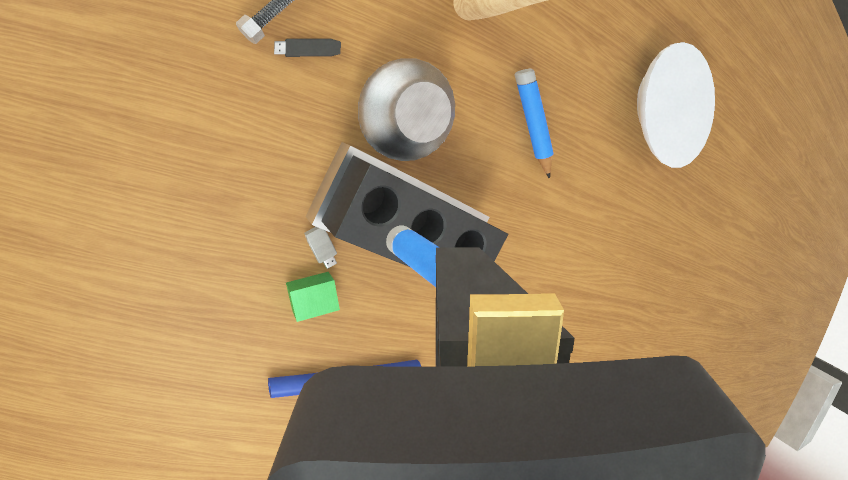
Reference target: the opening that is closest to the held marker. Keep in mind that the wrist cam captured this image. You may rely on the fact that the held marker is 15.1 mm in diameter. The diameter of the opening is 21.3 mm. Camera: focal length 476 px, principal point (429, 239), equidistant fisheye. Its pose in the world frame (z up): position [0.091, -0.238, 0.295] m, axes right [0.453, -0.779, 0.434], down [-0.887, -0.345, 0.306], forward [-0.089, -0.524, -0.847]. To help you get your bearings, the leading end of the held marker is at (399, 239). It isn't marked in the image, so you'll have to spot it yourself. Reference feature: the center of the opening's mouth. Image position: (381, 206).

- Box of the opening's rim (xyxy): [363, 187, 398, 224]
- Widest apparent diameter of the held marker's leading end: 26 px
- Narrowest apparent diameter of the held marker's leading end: 22 px
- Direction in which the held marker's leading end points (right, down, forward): [-0.45, -0.28, 0.85]
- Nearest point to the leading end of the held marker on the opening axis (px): (402, 221)
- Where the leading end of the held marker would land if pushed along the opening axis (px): (378, 222)

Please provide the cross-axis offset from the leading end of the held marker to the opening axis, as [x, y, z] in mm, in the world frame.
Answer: [9.2, 2.9, 0.0]

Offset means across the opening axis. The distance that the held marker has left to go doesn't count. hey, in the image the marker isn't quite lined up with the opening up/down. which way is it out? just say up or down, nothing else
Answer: down

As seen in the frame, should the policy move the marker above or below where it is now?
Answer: Above

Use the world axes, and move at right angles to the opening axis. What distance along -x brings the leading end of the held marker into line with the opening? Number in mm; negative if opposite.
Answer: -9

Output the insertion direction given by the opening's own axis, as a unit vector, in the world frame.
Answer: [0.00, 0.00, -1.00]

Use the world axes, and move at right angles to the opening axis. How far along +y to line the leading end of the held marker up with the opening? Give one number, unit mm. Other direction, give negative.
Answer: 3
